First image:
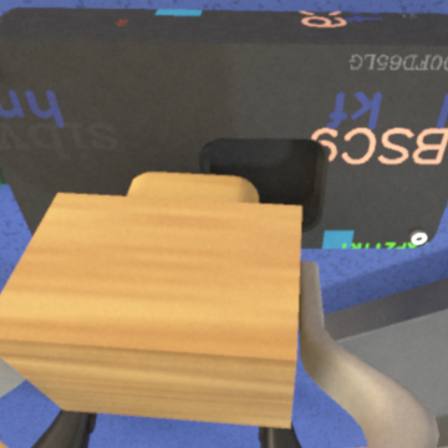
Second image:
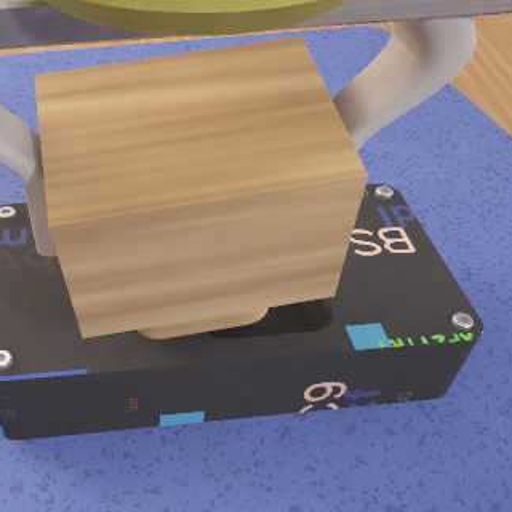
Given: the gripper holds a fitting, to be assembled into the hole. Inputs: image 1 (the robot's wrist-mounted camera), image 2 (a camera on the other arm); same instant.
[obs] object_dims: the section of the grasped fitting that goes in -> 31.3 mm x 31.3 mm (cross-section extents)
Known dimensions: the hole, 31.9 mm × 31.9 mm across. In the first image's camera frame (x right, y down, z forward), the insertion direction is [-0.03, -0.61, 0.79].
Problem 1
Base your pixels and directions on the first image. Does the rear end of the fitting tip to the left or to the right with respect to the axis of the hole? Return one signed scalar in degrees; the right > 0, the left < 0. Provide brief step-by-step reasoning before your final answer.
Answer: Leading end at [201, 212]
30 mm back along its center line: [174, 320]
If it were straight, that would be at [186, 310]
The difference has a component of 12.8 px to the left
At about 4.74 px/mm, that's 12.8 / 4.74 = 2.7 mm
Its rear end leans asin(2.7 / 30) = 5° that way, so its leading end points to the right
Answer: -5

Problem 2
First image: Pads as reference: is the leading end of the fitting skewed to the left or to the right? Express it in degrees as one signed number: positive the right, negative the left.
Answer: 4

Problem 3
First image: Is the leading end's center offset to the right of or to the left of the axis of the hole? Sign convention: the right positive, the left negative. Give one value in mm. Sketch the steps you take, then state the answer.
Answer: Leading end at [201, 212], hole at [264, 190]
Gap along the axis ≈ 5.9 mm
Pushed straight in, it lands at [203, 198]
Its miss has a component of 60.3 px to the left
Scale that way ≈ 3.65 px/mm
Offset = 60.3 / 3.65 = 16.5 mm
Answer: -16.5

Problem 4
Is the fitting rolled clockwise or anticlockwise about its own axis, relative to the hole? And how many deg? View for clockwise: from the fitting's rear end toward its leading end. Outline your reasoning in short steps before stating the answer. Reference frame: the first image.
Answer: Across its leading end, its midline runs from [146, 209] to [256, 216]
Matched to the hole, that would run from [145, 209] to [256, 216]
So it's rolled about 1° anticlockwise
Answer: Anticlockwise, 1°

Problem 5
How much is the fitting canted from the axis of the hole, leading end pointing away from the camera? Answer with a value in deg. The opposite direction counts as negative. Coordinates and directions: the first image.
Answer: -9

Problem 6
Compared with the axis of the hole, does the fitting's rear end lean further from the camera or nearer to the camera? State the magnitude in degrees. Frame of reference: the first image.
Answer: Further, 9°

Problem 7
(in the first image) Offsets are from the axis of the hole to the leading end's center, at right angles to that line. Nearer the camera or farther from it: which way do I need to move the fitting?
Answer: Nearer the camera.
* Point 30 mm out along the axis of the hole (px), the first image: [266, 278]
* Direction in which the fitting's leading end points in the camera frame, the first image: [0.07, -0.72, 0.69]
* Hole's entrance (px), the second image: [255, 286]
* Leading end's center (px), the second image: [193, 281]
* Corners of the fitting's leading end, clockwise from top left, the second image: [123, 245], [240, 226], [269, 321], [140, 342]
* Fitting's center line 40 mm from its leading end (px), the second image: [188, 140]
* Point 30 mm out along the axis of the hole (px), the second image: [274, 181]
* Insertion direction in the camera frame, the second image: [-0.04, 0.63, 0.77]
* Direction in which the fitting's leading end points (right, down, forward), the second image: [0.04, 0.50, 0.86]
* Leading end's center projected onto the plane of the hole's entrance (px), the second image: [191, 299]
